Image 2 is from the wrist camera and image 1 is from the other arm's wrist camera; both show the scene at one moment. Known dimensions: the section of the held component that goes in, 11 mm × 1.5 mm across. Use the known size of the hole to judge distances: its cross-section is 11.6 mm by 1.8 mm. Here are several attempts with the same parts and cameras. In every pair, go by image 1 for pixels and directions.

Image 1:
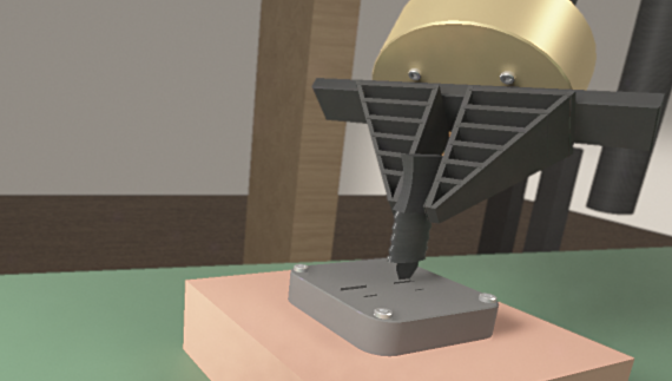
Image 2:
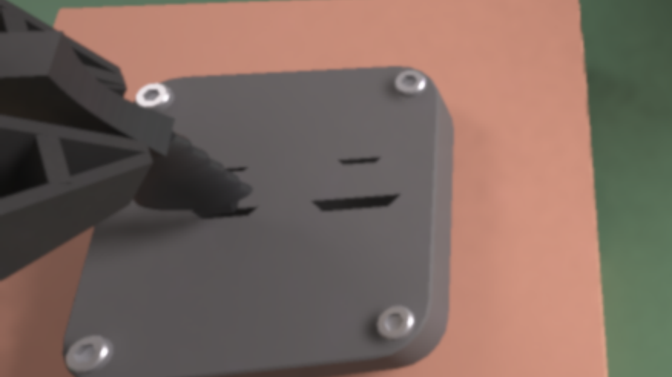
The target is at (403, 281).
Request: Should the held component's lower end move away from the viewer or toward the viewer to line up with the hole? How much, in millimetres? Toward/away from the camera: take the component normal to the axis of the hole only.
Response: 0 mm

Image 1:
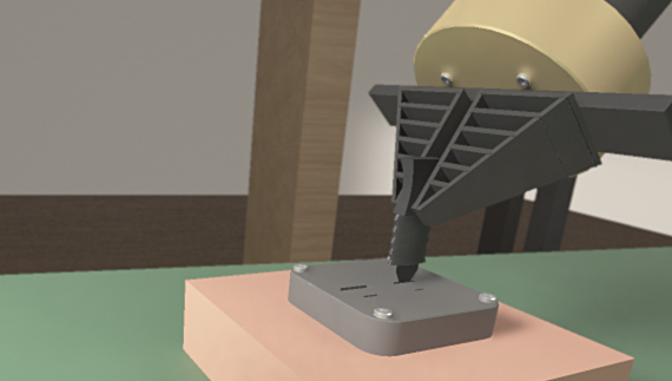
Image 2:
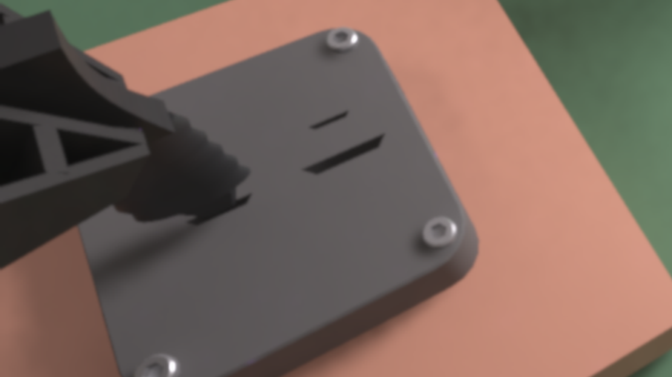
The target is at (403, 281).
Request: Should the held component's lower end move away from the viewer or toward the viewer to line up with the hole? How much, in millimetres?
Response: 0 mm

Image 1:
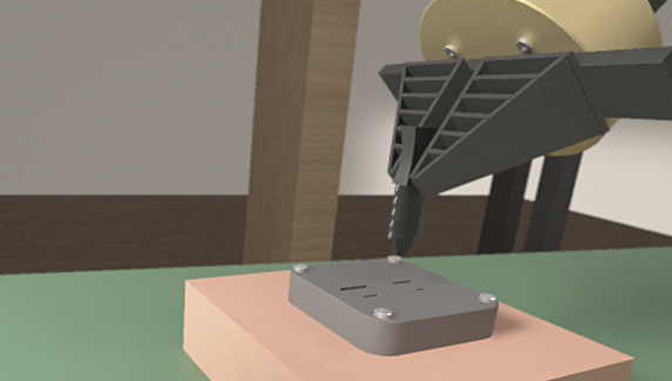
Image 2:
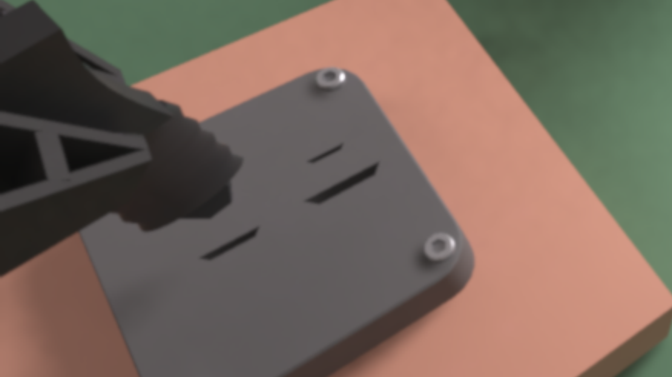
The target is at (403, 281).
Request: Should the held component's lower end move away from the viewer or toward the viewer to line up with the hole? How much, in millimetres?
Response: 3 mm away

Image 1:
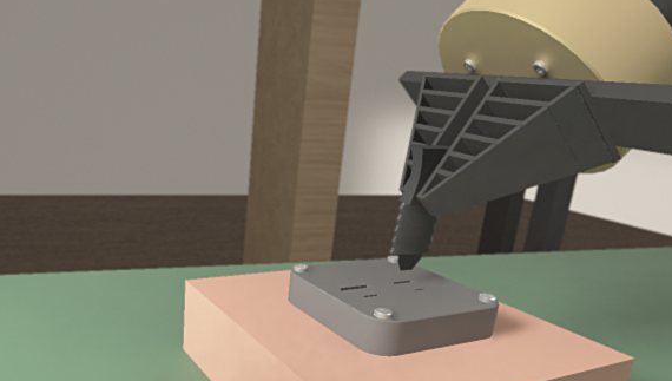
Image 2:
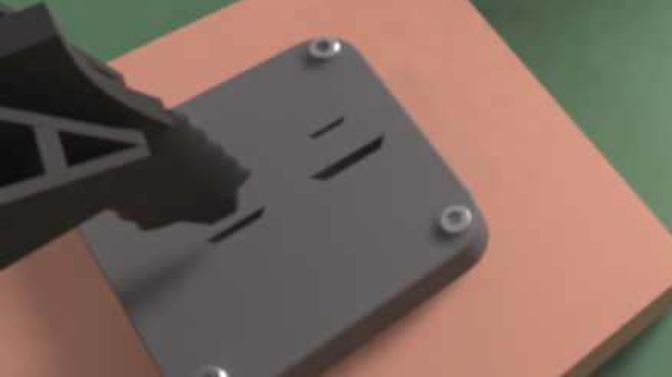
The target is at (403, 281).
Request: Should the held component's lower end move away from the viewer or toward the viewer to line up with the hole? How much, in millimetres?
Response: 0 mm

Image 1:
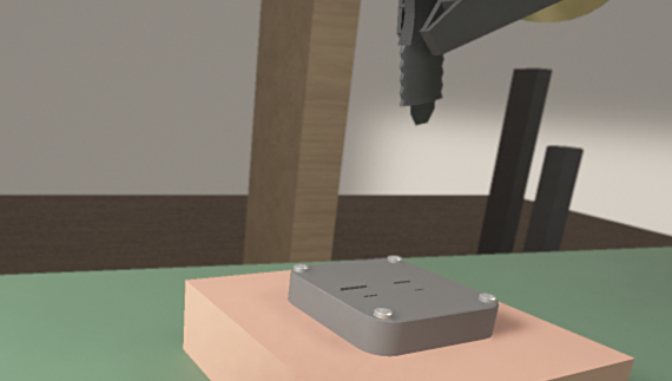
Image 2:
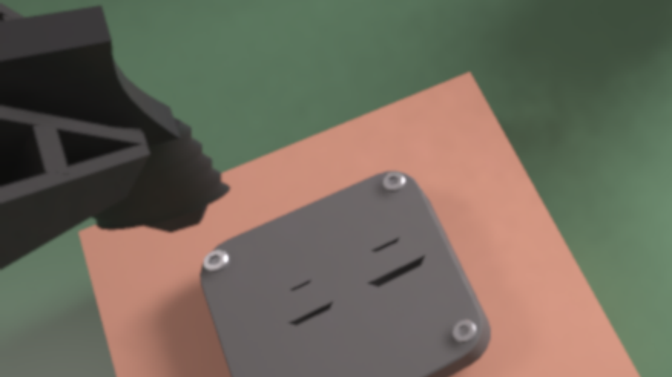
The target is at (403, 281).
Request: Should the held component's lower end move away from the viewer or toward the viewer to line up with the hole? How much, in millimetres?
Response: 3 mm away

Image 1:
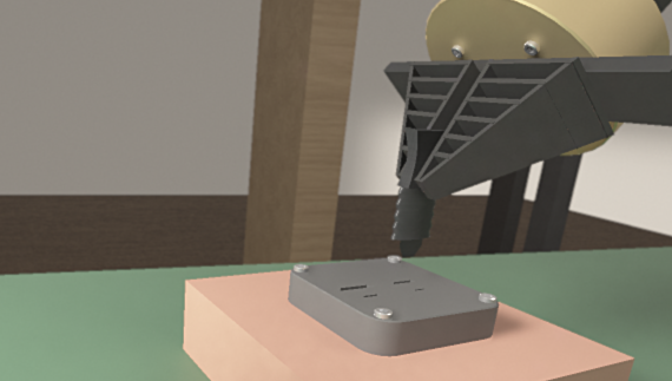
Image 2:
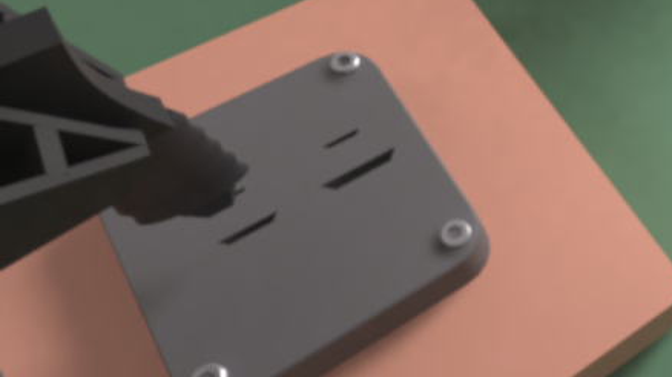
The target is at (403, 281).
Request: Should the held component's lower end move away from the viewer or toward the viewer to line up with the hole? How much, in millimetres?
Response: 0 mm
